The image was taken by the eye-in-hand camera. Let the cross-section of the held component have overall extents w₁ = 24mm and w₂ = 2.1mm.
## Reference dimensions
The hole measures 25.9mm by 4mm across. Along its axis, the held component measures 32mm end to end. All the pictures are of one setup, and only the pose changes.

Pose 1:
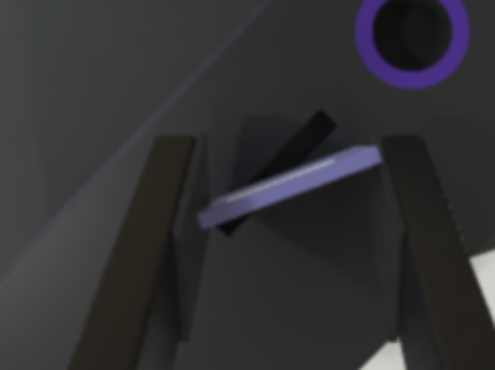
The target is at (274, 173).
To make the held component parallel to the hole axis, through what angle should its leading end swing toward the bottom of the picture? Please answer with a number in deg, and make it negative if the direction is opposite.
-3
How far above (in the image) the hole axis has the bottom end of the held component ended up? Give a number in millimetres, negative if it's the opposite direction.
-0.8
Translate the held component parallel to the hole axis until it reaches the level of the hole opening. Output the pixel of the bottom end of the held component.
(289, 178)

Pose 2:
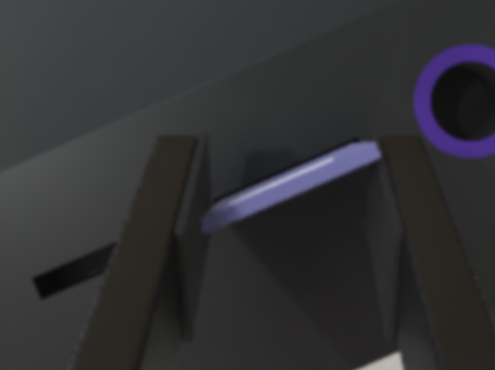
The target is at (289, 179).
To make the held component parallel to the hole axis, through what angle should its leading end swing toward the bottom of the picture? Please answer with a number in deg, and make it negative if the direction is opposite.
0
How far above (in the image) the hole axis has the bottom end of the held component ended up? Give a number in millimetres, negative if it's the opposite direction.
0.2
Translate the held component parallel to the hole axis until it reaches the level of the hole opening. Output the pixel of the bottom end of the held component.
(289, 178)

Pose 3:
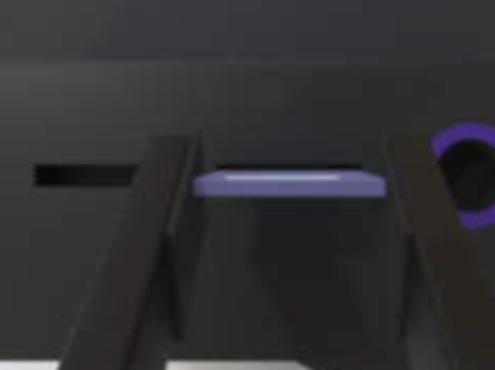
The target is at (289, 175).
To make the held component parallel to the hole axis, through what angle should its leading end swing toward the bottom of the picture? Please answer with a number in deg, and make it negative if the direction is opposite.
0
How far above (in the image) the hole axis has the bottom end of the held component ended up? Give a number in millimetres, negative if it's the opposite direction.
0.0
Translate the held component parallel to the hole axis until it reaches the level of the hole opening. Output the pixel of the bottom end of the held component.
(289, 175)

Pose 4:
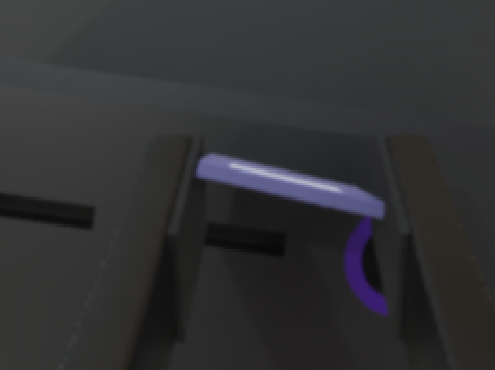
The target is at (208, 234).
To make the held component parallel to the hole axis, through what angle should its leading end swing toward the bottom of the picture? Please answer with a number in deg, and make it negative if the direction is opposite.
1
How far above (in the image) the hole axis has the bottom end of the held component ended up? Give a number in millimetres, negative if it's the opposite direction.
9.8
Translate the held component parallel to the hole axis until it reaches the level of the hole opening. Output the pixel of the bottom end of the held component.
(281, 175)

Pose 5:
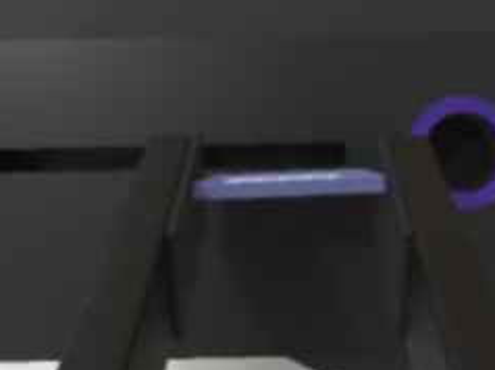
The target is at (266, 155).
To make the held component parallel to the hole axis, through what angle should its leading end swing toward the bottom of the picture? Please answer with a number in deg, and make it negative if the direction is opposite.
0
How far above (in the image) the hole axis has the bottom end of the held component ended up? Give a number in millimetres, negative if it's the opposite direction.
-3.7
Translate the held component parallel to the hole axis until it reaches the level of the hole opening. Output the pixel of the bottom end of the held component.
(289, 178)

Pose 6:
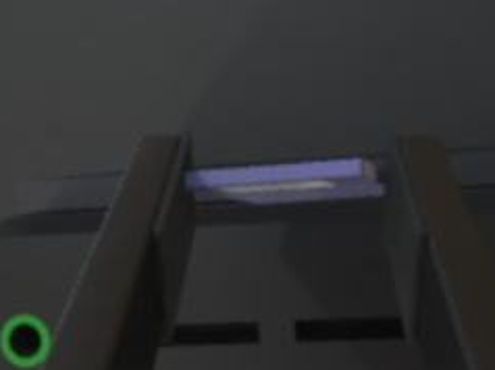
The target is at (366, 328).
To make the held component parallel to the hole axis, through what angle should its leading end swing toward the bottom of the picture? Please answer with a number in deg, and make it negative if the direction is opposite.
-7
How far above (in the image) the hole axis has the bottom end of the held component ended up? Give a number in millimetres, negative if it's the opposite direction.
25.2
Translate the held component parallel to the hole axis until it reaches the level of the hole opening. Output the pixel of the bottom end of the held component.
(334, 187)

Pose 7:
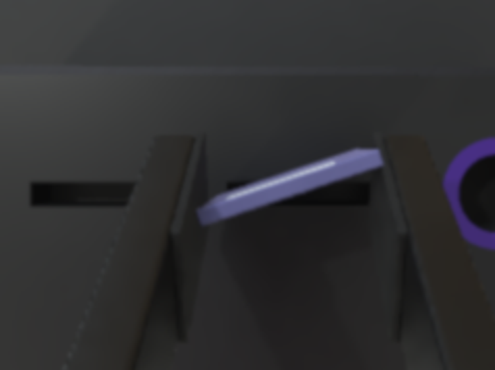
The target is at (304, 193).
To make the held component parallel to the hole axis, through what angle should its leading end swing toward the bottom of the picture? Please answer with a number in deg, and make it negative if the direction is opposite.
0
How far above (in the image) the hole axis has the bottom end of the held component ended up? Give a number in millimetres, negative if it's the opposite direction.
2.7
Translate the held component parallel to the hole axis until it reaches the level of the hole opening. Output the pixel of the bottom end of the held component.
(289, 177)

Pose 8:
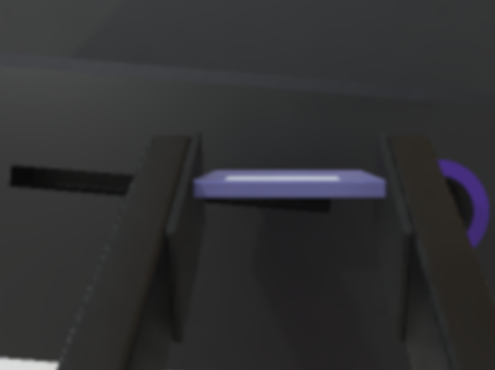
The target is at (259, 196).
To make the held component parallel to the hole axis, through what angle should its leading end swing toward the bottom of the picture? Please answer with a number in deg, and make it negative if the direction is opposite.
1
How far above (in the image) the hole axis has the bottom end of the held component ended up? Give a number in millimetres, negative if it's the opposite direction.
4.0
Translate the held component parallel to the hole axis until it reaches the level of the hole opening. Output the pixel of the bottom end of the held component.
(288, 174)
